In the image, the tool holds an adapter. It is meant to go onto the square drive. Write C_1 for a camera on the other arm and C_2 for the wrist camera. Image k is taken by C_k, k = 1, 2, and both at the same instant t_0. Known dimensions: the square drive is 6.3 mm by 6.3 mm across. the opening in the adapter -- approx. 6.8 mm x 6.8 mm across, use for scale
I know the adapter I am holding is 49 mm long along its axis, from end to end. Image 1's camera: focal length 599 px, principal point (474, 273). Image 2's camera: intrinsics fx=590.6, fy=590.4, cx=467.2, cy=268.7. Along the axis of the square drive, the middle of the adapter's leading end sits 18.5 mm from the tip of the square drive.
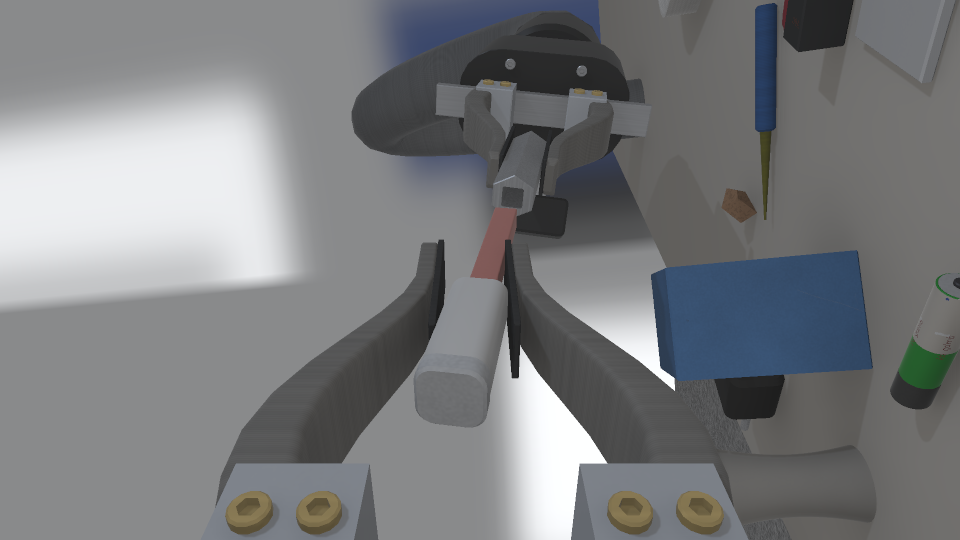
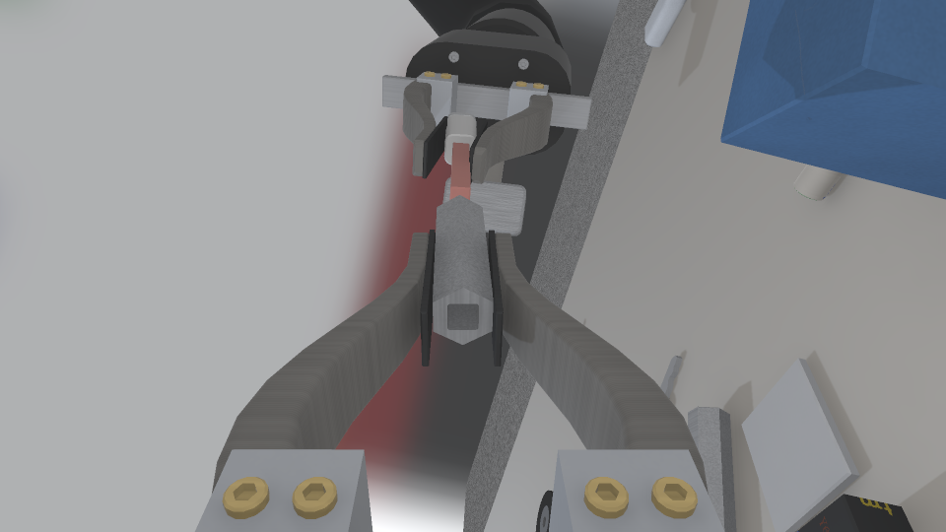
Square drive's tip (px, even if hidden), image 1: (505, 217)
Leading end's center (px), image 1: (512, 197)
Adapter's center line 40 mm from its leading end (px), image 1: (526, 157)
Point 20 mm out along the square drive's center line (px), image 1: (513, 193)
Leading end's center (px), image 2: (459, 218)
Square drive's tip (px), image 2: (460, 197)
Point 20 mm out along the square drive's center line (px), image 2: (459, 223)
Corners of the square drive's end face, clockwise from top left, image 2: (452, 188), (469, 189), (468, 205), (451, 204)
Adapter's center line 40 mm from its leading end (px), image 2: (462, 293)
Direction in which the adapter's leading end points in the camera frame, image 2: [-0.03, -0.50, 0.86]
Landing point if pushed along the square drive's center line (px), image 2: (459, 194)
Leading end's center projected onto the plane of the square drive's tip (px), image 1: (505, 220)
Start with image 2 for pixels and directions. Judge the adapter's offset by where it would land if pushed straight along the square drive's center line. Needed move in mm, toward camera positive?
-0.9 mm
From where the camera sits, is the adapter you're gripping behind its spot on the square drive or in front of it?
In front
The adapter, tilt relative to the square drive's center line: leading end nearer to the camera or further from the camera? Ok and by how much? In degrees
Nearer, 1.0°
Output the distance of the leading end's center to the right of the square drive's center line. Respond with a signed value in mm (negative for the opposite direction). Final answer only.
-0.1
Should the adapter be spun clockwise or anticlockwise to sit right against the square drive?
clockwise
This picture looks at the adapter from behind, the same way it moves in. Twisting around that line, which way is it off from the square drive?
Counterclockwise.
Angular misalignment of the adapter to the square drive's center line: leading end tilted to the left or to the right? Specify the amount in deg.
Left, 1.1°
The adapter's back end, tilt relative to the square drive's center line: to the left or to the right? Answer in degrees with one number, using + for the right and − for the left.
1.1
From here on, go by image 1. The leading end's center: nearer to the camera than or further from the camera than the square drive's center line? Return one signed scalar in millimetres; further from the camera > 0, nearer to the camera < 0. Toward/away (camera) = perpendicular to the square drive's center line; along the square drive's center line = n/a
0.9
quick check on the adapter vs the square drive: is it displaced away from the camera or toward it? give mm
away from the camera, 0.9 mm
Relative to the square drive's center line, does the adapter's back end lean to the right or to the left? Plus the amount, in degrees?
Right, 0.9°
